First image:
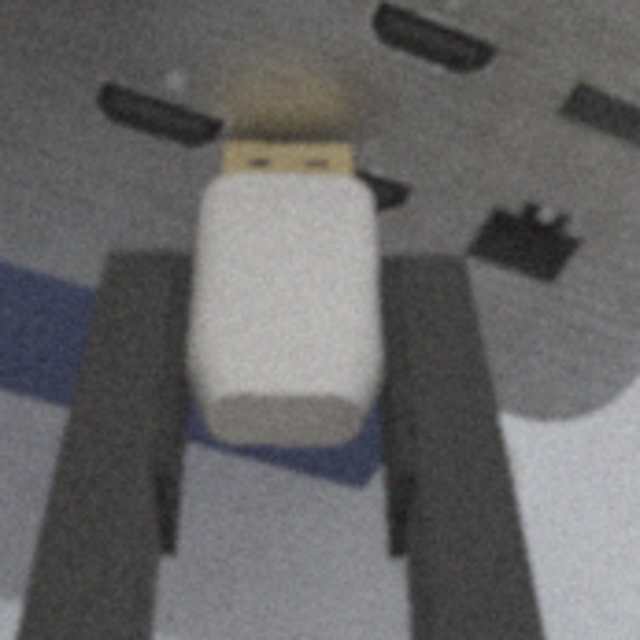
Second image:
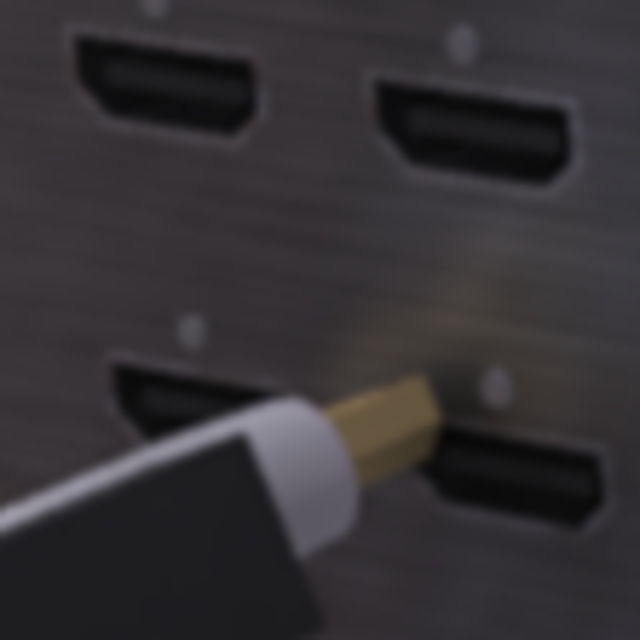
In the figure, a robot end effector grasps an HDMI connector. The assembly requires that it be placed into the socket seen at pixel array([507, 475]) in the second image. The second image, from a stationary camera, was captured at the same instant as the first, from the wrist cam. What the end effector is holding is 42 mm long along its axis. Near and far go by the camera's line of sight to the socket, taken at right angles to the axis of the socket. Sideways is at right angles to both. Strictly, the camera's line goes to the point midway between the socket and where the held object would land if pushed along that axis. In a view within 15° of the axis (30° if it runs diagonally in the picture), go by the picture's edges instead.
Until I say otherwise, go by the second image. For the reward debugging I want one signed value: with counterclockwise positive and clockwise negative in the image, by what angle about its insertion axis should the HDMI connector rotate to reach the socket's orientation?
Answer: -23°

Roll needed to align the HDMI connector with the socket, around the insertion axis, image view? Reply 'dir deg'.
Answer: cw 23

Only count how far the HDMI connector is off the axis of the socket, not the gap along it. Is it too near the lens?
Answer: No

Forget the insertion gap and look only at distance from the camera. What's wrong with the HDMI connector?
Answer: Too far from the camera.

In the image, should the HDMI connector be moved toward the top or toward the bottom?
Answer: Bottom
